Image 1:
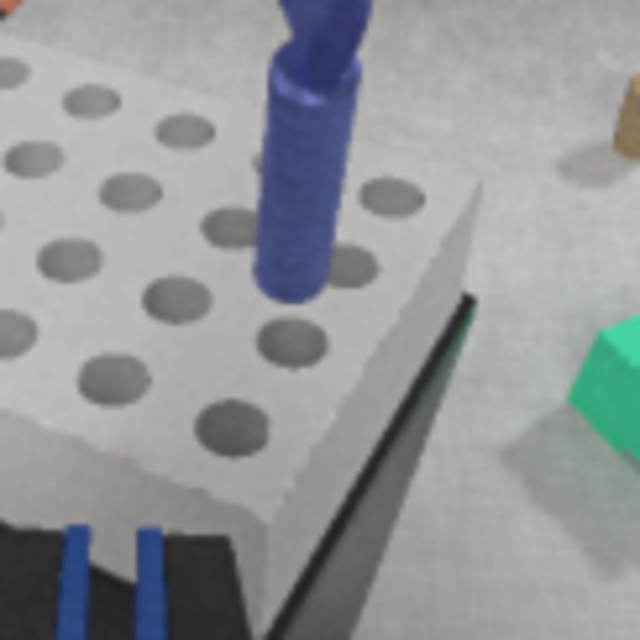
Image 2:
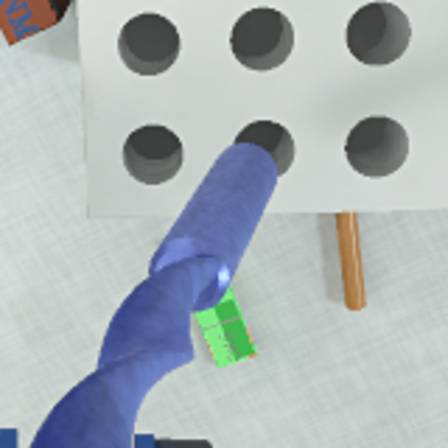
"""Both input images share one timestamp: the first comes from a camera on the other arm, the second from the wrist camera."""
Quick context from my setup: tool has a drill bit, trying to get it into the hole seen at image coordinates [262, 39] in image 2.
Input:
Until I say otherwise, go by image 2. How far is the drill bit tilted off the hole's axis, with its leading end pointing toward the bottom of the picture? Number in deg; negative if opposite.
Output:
-7
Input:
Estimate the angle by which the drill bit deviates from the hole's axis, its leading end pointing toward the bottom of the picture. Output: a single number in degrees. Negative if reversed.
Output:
-7
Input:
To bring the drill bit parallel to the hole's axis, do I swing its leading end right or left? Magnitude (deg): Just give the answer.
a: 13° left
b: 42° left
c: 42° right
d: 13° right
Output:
a
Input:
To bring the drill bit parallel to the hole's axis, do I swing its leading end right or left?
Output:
left
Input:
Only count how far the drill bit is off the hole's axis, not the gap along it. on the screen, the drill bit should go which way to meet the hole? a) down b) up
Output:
b
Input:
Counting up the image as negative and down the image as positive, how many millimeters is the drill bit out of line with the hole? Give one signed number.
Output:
+22.1 mm
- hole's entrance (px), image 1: (177, 299)
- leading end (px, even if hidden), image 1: (290, 276)
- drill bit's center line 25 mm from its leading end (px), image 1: (302, 178)
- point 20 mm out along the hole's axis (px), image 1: (177, 208)
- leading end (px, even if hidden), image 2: (246, 172)
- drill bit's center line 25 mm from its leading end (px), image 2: (219, 220)
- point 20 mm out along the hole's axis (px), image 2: (269, 48)
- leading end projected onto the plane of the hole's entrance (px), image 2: (241, 154)
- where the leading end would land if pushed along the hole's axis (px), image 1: (283, 359)
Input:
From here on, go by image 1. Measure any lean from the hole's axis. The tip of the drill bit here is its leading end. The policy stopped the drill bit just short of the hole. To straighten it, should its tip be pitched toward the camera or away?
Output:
Its tip should be pitched toward the camera.
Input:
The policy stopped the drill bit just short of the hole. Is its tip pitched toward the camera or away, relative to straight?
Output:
Its tip is pitched away from the camera.
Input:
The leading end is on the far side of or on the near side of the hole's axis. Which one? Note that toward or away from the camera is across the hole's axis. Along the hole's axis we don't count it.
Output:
near side
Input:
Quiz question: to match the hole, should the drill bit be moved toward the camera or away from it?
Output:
Away from it
